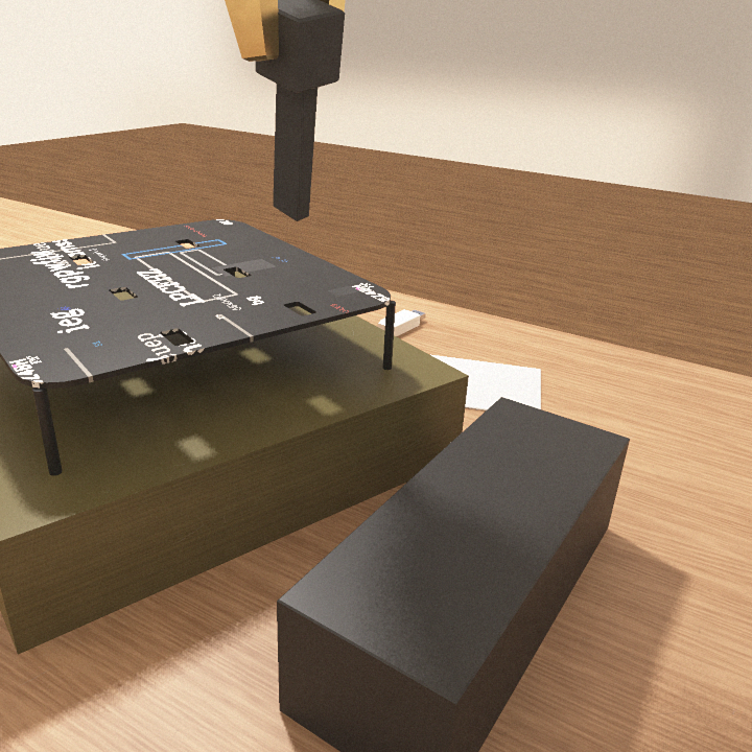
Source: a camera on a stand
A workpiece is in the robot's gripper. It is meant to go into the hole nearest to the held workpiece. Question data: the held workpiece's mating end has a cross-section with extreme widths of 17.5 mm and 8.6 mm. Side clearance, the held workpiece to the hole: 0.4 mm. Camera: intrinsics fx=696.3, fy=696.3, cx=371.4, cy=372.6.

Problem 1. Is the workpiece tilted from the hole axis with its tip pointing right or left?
Left
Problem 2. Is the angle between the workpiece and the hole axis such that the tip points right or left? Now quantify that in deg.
Left, 3°
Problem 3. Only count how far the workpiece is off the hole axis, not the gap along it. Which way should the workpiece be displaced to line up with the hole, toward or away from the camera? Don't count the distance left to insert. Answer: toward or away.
toward
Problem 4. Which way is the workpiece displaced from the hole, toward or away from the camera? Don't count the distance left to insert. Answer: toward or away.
away
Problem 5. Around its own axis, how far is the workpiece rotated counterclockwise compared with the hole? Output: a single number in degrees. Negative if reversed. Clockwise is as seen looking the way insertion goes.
+11
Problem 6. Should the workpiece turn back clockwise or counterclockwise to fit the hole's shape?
clockwise
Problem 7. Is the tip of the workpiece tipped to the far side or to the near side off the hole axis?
Far side
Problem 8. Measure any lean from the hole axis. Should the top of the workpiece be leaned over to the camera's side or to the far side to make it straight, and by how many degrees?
To the far side, 17 degrees.
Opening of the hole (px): (299, 308)
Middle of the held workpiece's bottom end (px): (290, 211)
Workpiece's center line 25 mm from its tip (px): (293, 163)
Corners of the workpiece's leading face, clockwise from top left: (273, 206), (285, 201), (308, 216), (296, 221)
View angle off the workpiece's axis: 59°
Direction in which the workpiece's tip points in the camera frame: [-0.12, 0.71, 0.69]
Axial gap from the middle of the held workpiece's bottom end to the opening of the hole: 47.0 mm
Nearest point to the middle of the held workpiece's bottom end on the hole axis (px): (299, 215)
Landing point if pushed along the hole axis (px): (291, 303)
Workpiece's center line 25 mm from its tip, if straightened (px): (290, 157)
